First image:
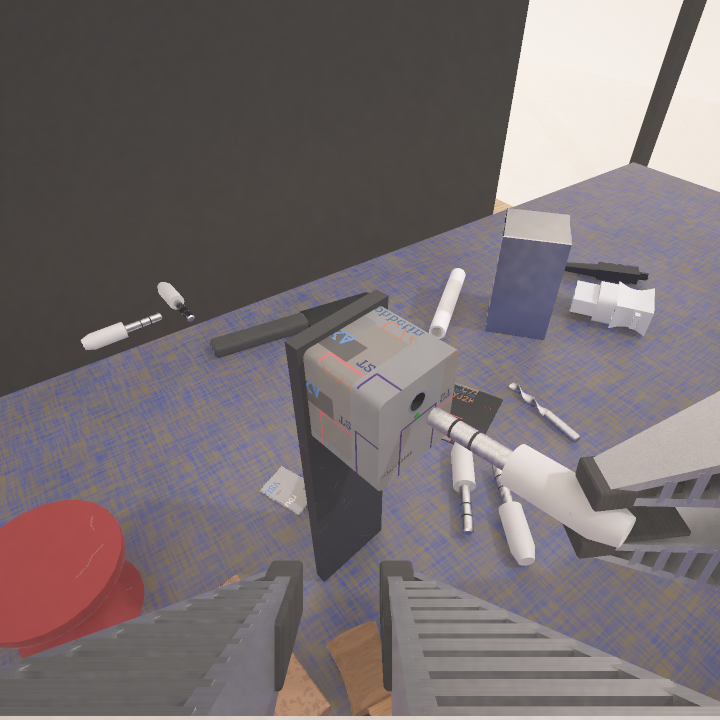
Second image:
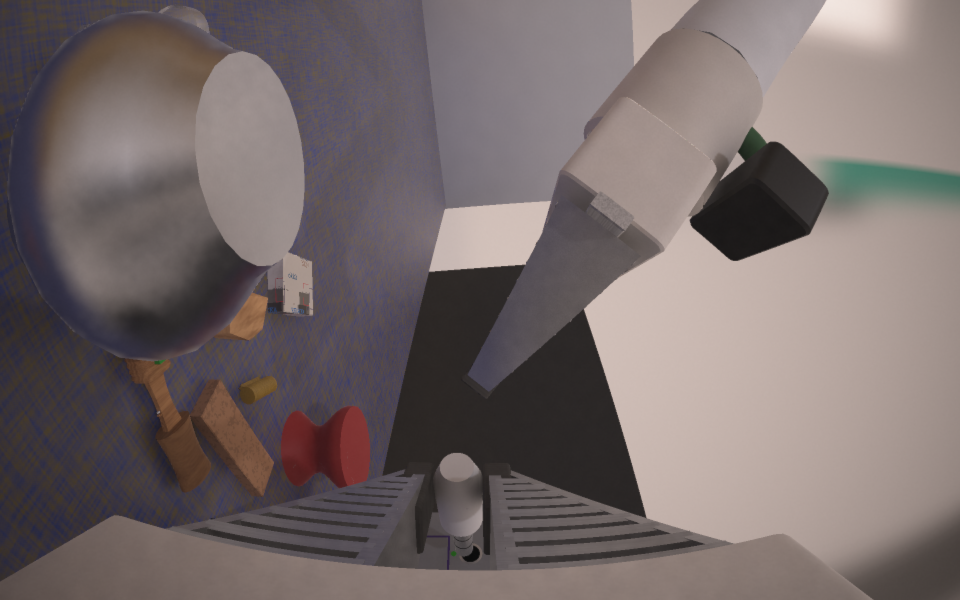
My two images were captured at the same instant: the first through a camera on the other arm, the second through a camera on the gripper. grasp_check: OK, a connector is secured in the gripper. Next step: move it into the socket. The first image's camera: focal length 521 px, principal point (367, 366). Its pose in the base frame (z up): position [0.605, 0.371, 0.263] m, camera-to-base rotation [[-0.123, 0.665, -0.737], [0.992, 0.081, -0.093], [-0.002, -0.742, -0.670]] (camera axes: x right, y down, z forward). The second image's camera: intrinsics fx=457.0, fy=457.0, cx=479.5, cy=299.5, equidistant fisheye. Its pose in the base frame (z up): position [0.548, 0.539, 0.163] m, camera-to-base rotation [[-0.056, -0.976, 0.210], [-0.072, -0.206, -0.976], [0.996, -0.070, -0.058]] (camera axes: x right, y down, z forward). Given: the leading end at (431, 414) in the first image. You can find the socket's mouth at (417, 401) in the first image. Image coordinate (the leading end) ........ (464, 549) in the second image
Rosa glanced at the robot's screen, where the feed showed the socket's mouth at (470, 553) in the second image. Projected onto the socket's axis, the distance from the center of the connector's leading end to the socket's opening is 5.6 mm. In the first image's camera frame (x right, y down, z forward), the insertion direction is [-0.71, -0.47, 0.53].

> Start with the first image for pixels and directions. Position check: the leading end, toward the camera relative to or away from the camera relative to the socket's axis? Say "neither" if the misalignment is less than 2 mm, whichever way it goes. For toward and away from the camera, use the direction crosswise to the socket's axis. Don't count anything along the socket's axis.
neither

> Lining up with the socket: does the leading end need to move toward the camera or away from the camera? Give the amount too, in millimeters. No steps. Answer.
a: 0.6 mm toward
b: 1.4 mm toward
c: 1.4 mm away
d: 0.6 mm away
b

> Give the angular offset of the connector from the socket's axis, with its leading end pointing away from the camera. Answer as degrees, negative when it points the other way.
4

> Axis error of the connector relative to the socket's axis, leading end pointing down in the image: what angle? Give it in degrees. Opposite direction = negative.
3

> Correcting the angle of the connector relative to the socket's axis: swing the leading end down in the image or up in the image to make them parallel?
up
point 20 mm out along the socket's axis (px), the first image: (468, 436)
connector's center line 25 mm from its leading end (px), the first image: (498, 455)
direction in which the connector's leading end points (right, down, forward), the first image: [-0.70, -0.41, 0.59]
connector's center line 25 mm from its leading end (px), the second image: (461, 523)
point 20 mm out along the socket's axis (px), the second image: (464, 535)
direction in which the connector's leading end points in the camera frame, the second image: [0.00, 0.77, 0.64]
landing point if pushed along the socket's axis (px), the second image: (465, 553)
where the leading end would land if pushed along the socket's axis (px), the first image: (417, 405)
